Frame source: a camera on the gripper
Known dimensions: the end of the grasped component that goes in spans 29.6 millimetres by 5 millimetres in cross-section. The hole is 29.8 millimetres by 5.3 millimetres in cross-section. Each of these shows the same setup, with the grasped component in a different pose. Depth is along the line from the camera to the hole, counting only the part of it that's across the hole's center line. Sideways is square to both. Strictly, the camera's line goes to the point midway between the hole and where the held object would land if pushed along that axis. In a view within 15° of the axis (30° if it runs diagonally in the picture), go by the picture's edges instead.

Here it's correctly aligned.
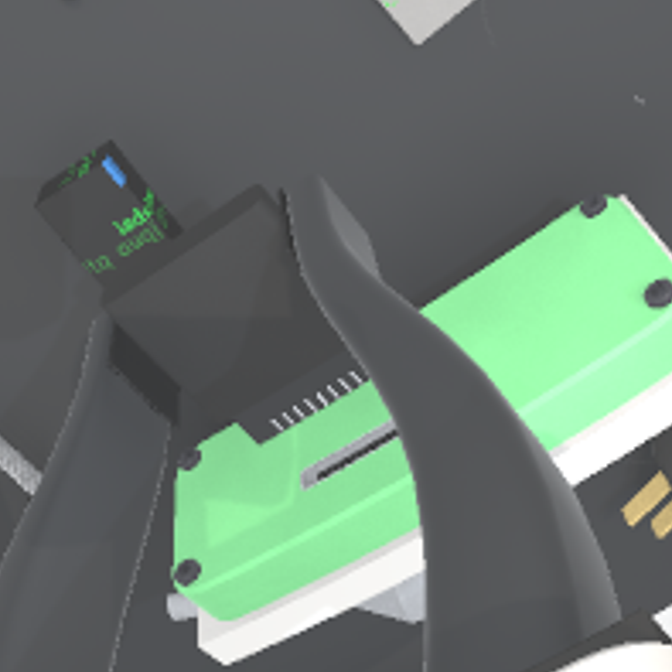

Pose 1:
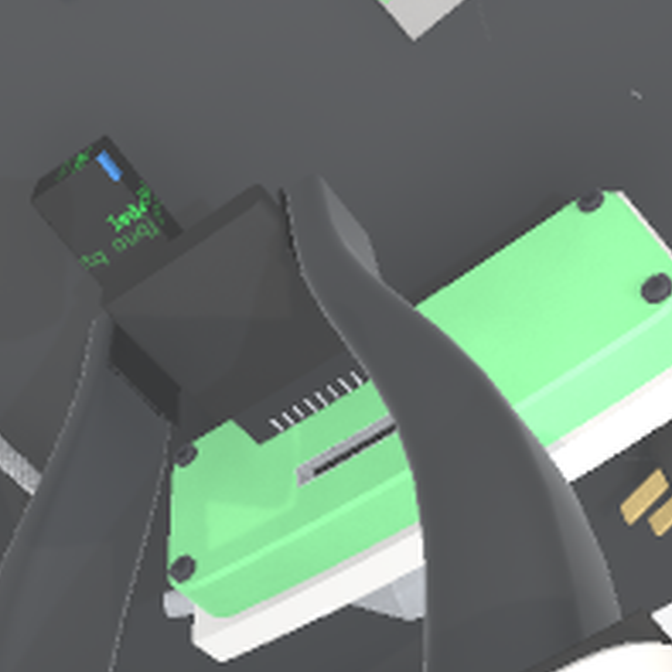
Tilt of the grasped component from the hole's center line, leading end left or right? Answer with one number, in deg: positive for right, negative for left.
0
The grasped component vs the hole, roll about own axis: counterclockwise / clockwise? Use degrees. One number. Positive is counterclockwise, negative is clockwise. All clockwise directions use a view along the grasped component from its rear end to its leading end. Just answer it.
0
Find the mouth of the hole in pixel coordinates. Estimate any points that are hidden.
[360, 441]
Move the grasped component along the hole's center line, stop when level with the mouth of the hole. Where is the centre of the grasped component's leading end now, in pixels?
[360, 441]
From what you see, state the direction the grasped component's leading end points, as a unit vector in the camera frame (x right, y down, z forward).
[0.59, 0.74, 0.32]

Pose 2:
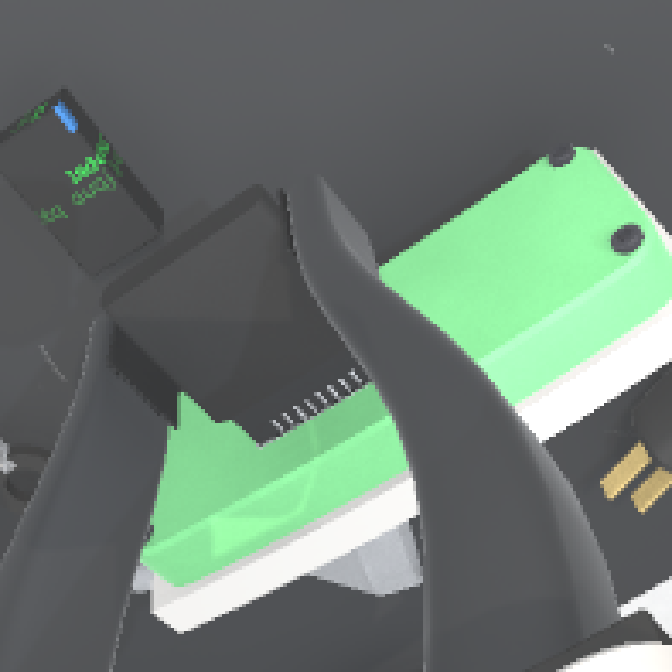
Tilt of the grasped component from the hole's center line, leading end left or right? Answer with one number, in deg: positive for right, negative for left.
0
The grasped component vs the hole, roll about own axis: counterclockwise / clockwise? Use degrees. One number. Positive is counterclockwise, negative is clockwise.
+1
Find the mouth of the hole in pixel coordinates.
[322, 401]
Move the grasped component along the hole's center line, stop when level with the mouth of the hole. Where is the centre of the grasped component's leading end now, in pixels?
[322, 401]
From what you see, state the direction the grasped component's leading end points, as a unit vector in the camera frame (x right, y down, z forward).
[0.59, 0.74, 0.33]

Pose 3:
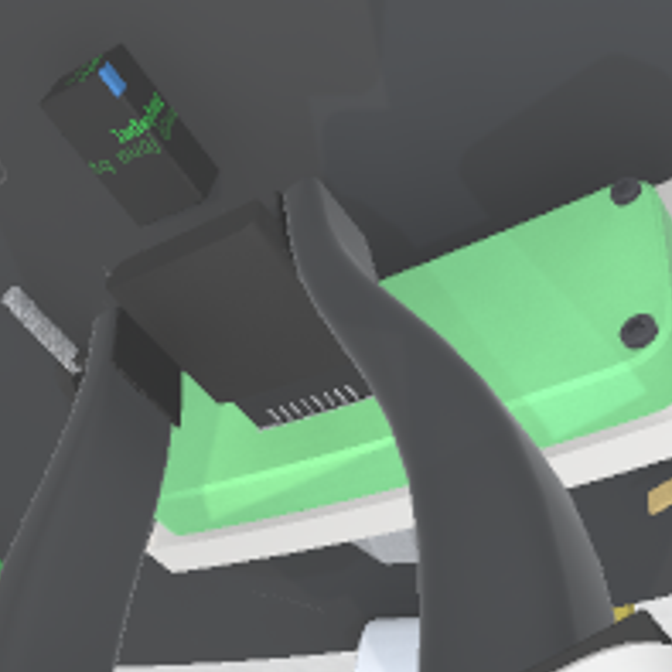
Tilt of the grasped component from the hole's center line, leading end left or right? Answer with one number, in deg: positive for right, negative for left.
0
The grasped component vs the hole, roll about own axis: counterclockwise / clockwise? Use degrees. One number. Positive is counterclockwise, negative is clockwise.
0
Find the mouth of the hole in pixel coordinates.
[322, 401]
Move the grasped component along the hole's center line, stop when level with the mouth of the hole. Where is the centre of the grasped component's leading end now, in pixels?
[322, 401]
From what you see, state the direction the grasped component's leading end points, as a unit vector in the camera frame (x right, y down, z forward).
[0.59, 0.74, 0.33]

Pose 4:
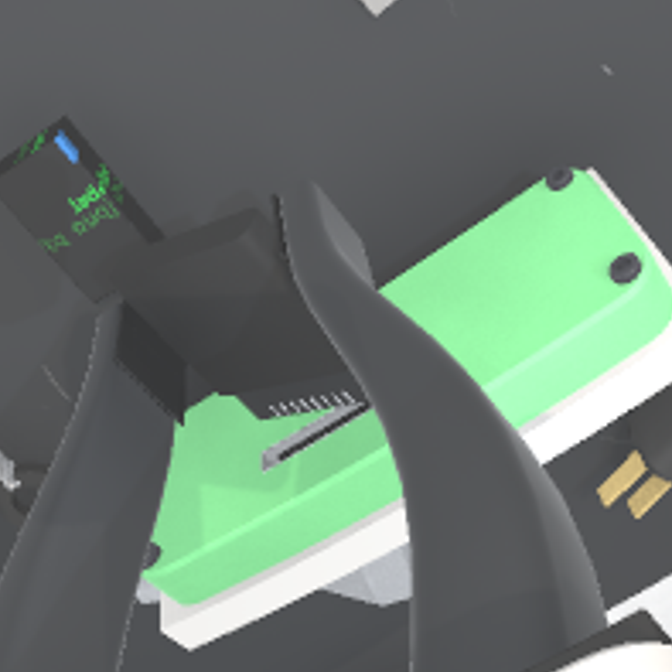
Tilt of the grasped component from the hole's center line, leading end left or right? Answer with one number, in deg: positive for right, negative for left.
-1
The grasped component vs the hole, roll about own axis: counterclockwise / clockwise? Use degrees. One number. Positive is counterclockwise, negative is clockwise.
-28
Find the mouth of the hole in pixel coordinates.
[325, 425]
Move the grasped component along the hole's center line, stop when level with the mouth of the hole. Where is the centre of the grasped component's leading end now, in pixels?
[338, 417]
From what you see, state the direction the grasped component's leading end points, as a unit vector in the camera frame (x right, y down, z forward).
[0.59, 0.74, 0.33]

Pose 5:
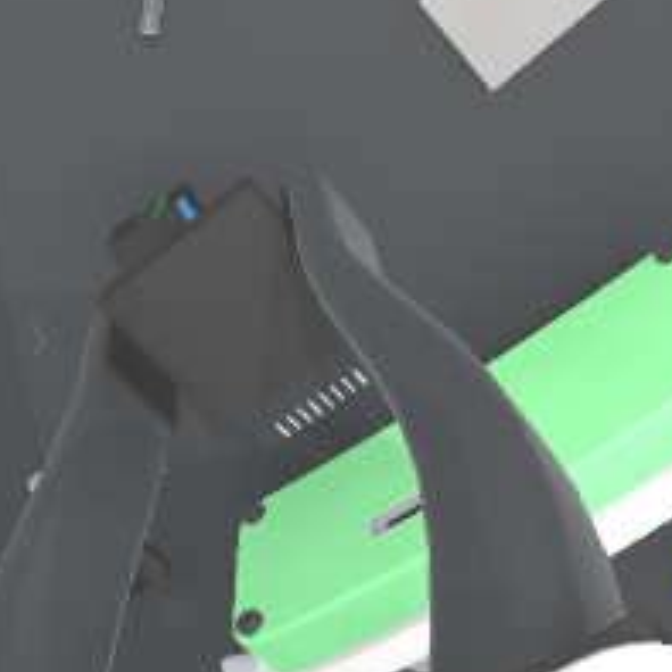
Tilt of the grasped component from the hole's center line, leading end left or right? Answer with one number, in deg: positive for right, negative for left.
+3
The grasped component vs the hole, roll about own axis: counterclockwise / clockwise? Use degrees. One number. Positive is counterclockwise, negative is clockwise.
-1
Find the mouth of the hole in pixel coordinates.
[436, 492]
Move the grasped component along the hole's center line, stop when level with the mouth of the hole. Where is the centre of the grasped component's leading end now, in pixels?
[407, 494]
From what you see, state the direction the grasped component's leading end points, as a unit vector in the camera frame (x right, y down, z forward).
[0.64, 0.74, 0.19]

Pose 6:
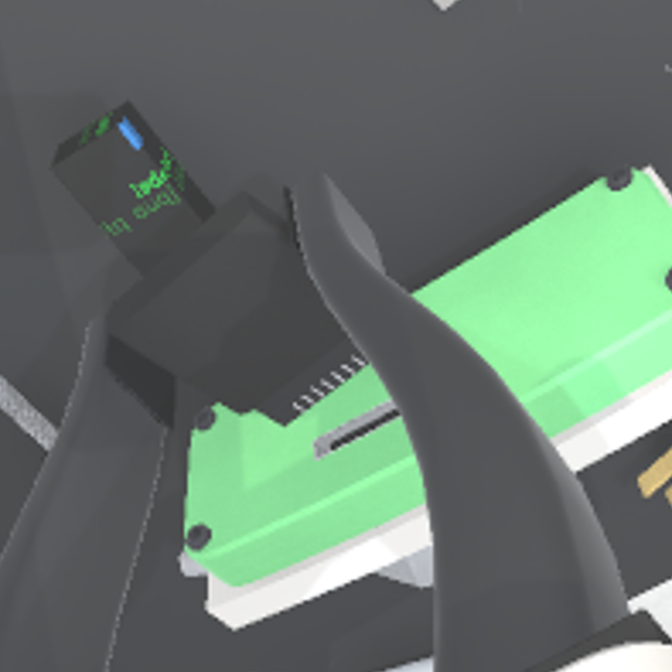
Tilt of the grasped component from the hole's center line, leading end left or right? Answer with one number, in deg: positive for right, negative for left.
+10
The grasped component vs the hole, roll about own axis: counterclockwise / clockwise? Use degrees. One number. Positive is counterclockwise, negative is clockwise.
+4
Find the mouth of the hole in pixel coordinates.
[378, 416]
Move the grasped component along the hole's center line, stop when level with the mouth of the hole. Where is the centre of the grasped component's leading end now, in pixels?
[370, 409]
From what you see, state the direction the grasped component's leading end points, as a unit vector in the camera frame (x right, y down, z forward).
[0.68, 0.59, 0.44]

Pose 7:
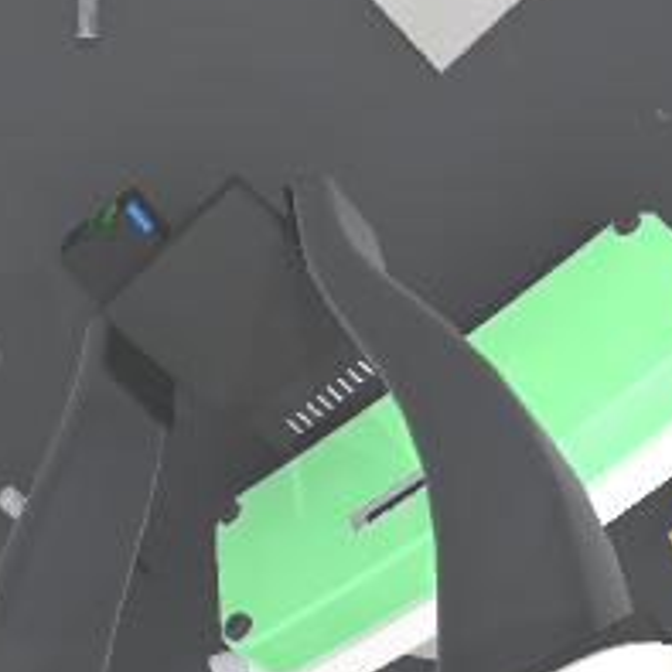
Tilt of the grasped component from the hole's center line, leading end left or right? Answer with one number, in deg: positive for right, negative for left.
+4
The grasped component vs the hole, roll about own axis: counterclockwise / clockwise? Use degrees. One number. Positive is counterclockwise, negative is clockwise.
-4
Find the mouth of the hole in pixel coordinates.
[414, 482]
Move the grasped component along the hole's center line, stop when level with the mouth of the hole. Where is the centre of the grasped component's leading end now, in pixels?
[408, 467]
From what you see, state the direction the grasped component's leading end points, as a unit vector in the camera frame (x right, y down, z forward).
[0.71, 0.69, 0.15]
